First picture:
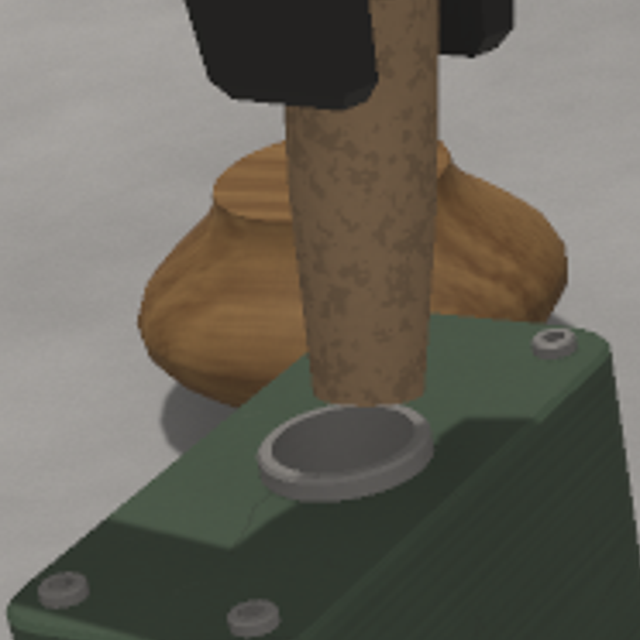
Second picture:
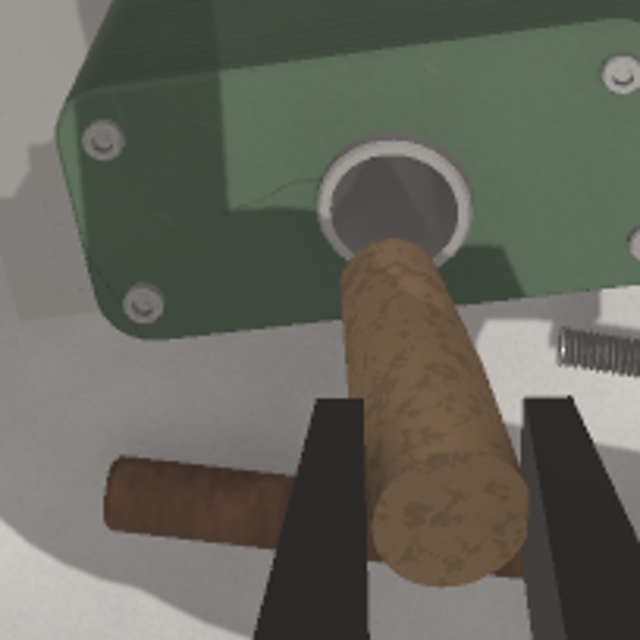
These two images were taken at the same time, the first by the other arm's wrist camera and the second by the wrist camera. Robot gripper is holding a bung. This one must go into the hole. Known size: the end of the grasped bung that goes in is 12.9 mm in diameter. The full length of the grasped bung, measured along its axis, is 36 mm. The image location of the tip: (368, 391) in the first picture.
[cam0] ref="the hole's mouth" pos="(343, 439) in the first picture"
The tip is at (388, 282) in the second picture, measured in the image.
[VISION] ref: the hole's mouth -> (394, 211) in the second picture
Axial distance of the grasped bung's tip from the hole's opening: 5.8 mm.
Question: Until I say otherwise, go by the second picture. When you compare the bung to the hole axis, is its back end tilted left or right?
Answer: right
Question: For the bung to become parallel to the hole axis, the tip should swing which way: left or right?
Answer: right
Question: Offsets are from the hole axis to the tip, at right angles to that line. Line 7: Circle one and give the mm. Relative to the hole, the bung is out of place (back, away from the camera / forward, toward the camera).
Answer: Back, away from the camera, 4.6 mm
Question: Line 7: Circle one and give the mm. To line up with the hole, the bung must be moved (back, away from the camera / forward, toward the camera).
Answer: Forward, toward the camera, 4.6 mm
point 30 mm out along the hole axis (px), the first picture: (282, 128)
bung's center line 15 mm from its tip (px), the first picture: (364, 225)
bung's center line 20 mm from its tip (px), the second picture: (421, 404)
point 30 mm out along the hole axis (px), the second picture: (373, 390)
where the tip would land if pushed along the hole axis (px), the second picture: (392, 250)
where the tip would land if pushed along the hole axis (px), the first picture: (379, 449)
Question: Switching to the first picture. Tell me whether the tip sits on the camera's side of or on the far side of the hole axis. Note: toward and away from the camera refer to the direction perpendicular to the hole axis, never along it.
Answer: camera's side
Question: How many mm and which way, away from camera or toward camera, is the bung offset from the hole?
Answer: 3.4 mm toward the camera.
